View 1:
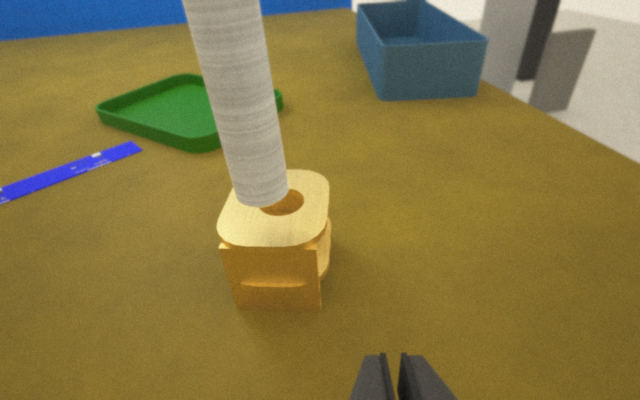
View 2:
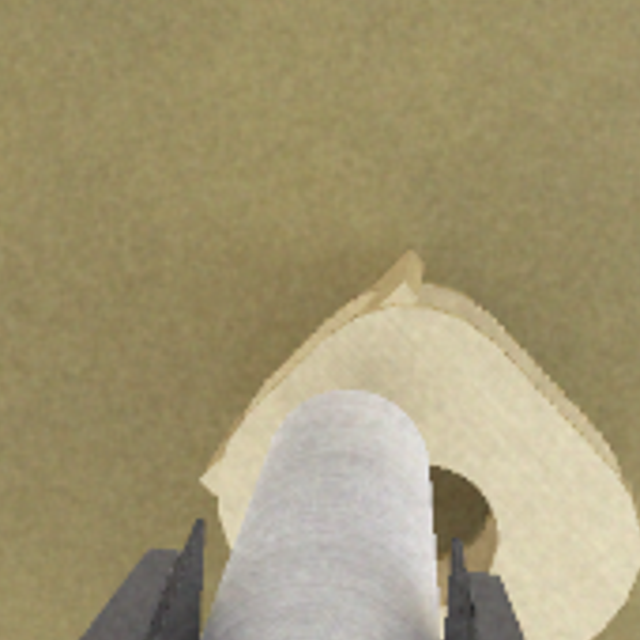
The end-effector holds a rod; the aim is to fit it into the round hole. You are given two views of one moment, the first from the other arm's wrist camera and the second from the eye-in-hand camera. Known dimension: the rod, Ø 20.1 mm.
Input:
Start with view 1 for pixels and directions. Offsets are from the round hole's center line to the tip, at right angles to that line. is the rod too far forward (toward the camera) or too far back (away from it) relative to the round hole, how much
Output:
too far forward, 14.7 mm
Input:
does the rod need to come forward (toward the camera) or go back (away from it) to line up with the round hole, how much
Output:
back, 14.7 mm
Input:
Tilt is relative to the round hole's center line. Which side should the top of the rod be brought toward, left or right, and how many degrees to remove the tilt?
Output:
Right, 2°
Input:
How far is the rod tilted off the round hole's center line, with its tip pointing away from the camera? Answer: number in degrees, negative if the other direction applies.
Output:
-1
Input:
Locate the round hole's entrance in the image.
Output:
[281, 201]
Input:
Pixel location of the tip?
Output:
[263, 194]
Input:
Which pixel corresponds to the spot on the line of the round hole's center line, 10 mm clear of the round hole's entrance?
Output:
[278, 182]
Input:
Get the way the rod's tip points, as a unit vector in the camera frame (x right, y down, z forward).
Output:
[0.08, 0.80, 0.59]
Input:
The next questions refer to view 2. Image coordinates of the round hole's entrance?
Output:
[423, 538]
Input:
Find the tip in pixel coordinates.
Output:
[348, 467]
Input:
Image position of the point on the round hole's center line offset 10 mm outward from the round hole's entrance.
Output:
[421, 559]
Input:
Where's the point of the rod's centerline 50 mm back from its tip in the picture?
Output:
[332, 578]
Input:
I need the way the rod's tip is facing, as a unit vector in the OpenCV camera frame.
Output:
[0.00, -0.30, 0.95]
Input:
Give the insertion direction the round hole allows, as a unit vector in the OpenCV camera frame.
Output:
[0.03, -0.31, 0.95]
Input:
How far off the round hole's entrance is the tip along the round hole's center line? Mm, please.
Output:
15.2 mm
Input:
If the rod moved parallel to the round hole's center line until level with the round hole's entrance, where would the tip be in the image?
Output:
[354, 440]
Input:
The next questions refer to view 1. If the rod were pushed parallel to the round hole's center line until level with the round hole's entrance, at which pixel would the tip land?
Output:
[269, 225]
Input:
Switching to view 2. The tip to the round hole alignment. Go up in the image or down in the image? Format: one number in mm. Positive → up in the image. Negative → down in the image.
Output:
-13.3
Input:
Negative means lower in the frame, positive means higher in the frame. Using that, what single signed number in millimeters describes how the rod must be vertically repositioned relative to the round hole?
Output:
-13.3 mm
